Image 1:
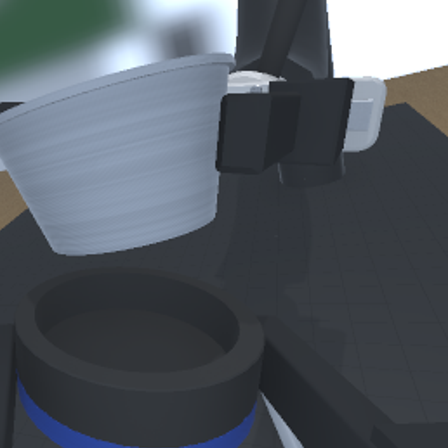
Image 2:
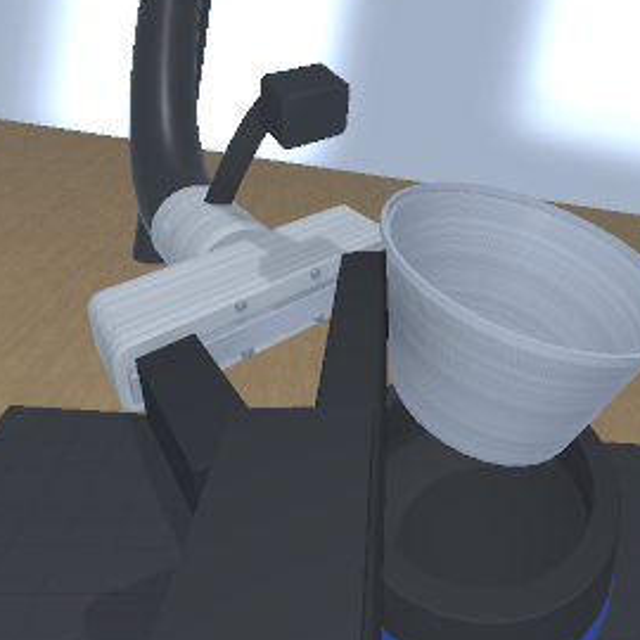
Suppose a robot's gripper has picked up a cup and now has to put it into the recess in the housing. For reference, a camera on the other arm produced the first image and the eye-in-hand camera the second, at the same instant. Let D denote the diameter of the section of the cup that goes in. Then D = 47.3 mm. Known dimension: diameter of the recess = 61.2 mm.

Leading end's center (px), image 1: (130, 230)
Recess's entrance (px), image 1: (131, 311)
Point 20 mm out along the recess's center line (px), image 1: (133, 251)
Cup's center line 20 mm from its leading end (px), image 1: (115, 164)
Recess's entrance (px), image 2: (473, 462)
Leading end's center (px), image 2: (480, 381)
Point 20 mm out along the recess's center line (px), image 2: (474, 402)
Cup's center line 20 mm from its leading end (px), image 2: (503, 316)
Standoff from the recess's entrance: 26.5 mm
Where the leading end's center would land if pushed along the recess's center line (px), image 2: (478, 462)
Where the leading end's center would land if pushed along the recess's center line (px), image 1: (127, 310)

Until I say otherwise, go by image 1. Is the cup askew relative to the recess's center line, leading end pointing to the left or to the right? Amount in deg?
14° right

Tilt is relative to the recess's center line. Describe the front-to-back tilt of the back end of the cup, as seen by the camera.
Leaning away from the camera

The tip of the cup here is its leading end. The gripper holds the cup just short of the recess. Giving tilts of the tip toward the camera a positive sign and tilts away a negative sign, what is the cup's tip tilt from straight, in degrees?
+6°

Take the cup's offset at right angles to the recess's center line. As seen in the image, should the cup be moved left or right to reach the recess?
Right

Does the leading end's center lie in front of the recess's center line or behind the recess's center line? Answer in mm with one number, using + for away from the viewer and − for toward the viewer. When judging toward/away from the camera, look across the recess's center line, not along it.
0.6
